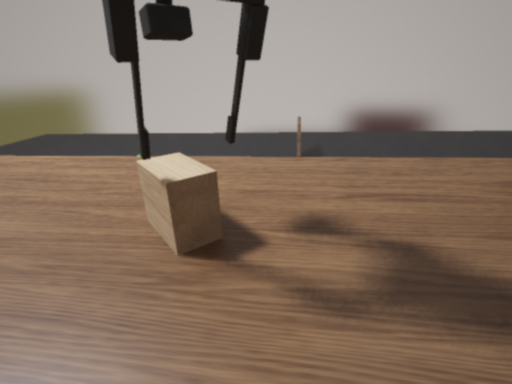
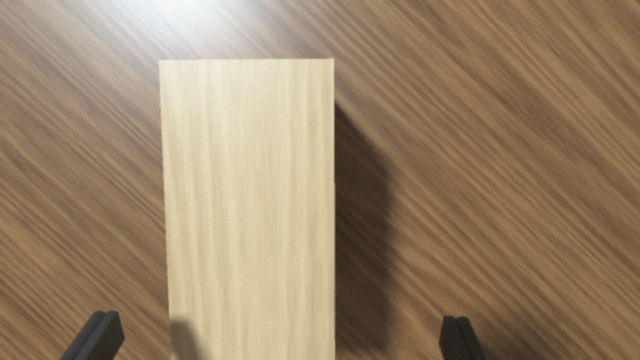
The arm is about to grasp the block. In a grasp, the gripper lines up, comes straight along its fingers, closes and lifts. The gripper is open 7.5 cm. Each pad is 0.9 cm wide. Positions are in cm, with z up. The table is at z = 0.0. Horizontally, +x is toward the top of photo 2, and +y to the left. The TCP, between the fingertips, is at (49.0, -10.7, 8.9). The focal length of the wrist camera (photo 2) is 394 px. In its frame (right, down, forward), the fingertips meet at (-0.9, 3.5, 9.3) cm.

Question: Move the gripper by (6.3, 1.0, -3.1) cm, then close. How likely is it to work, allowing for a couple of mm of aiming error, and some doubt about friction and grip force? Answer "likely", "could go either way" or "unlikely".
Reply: likely

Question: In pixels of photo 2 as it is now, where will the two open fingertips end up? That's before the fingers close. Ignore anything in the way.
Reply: (132, 76) and (382, 79)

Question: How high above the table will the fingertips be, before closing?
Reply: 5.8 cm
